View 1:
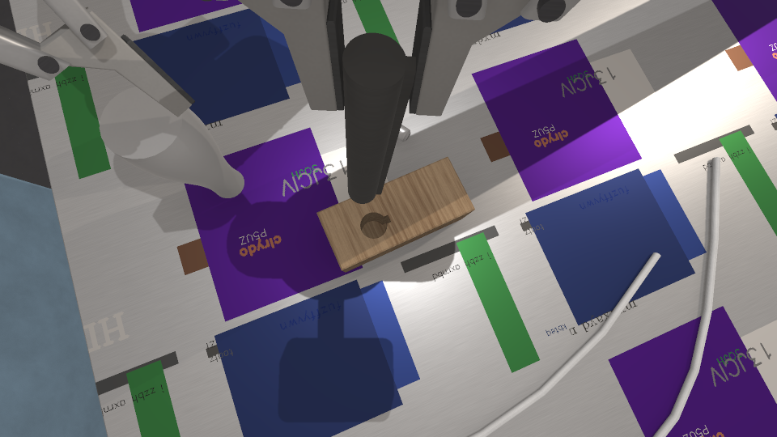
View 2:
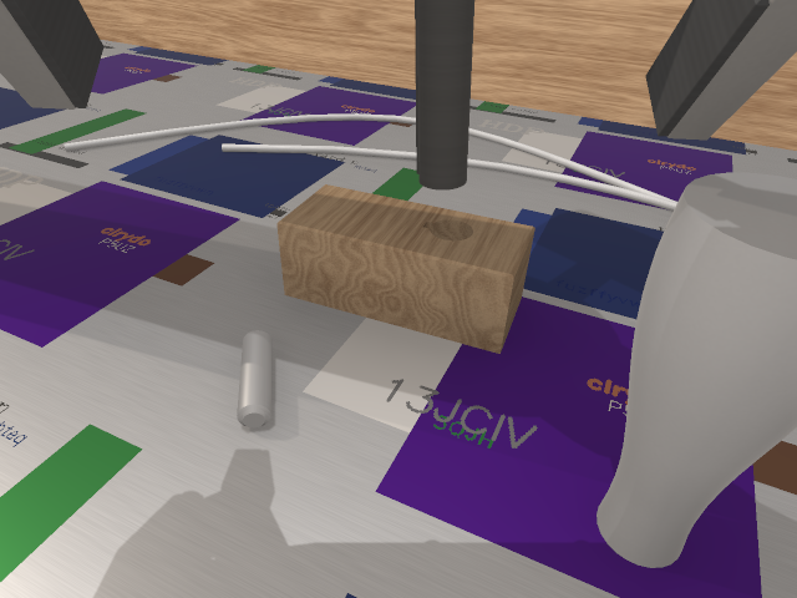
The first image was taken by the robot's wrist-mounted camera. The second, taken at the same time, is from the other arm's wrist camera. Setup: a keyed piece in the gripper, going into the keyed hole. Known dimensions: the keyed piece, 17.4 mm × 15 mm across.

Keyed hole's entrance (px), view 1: [373, 225]
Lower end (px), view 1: [362, 190]
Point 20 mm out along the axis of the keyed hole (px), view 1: [374, 218]
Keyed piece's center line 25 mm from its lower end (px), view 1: [364, 173]
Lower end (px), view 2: [442, 180]
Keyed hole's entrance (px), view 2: [451, 229]
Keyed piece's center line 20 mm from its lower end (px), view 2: [443, 116]
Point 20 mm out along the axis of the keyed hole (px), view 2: [456, 178]
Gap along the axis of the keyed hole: 25.3 mm
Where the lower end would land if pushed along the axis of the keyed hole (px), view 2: [437, 249]
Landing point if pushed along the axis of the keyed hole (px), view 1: [363, 201]

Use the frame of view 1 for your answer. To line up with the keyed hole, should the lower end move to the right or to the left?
Right

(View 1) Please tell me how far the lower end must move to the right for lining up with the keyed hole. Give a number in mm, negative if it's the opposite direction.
6.2

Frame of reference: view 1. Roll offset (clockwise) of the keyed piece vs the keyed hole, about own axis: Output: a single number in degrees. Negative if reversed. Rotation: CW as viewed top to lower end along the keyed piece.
26

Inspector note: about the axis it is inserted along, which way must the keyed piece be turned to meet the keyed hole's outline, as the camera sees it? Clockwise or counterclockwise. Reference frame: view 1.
counterclockwise

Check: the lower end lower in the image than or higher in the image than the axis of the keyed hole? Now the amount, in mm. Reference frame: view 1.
14.2 mm higher

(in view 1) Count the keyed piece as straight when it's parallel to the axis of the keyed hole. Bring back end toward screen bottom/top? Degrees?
Toward screen bottom, 2°

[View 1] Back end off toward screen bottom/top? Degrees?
Toward screen top, 2°
